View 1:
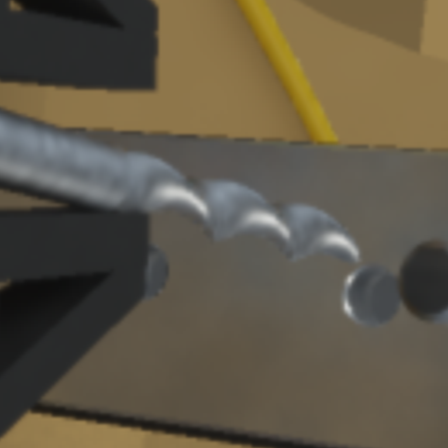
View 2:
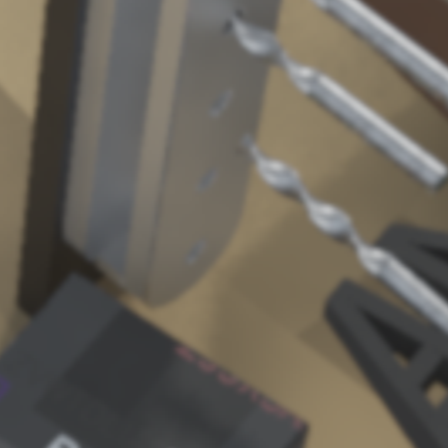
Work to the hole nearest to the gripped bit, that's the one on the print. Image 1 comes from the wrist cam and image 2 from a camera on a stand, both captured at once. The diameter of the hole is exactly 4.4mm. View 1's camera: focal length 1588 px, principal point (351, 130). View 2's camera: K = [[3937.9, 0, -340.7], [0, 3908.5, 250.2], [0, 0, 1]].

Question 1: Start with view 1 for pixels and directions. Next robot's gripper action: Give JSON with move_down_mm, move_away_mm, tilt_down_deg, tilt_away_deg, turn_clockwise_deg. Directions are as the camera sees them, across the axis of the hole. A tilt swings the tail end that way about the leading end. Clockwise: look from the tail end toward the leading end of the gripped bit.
{"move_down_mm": 3.2, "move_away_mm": -0.1, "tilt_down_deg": 1, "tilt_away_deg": -3, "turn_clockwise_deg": 0}
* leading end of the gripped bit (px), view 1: (339, 245)
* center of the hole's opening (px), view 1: (372, 295)
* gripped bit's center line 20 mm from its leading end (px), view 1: (190, 202)
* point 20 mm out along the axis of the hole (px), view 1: (248, 274)
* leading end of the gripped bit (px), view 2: (242, 143)
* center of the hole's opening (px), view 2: (220, 103)
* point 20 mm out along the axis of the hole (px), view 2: (321, 182)
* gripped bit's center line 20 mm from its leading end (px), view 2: (340, 229)
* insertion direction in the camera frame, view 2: [-0.69, -0.60, 0.41]
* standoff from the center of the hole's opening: 7.2 mm
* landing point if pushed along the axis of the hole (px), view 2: (205, 115)
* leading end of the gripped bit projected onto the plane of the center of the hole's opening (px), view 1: (379, 254)
